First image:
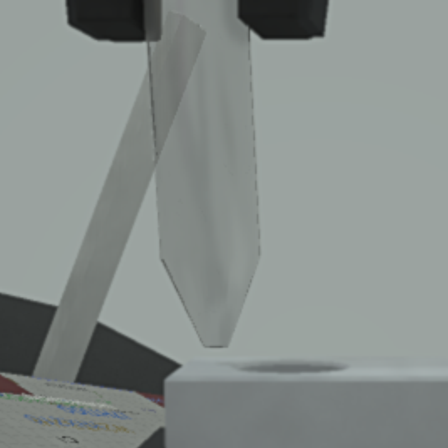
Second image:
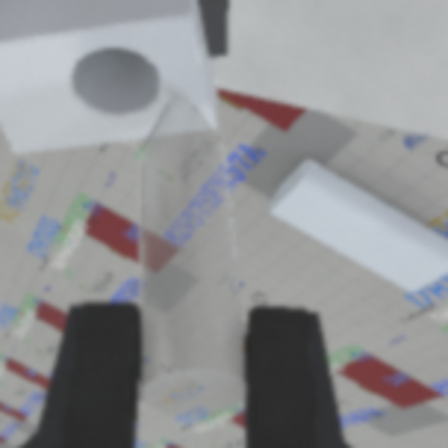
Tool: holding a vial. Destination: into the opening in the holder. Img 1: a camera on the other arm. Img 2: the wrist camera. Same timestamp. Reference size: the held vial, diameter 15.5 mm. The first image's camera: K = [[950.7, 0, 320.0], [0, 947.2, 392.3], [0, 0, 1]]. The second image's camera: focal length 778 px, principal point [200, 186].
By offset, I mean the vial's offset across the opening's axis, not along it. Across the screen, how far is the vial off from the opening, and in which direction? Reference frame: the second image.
12.2 mm to the right

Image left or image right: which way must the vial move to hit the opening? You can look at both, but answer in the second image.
Image left

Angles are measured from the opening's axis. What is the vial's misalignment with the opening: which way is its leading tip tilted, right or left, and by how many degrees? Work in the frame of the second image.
Left, 3 degrees

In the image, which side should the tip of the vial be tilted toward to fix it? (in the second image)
Right
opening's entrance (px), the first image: [290, 366]
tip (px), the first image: [216, 346]
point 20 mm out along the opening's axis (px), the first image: [290, 233]
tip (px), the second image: [179, 100]
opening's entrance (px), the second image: [116, 84]
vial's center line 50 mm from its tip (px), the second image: [192, 337]
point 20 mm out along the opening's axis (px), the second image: [109, 164]
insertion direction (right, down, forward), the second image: [-0.01, -0.77, 0.63]
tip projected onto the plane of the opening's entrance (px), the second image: [180, 90]
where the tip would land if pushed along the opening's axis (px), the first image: [216, 363]

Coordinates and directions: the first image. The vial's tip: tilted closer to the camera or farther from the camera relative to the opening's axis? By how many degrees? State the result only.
closer, 1 degree
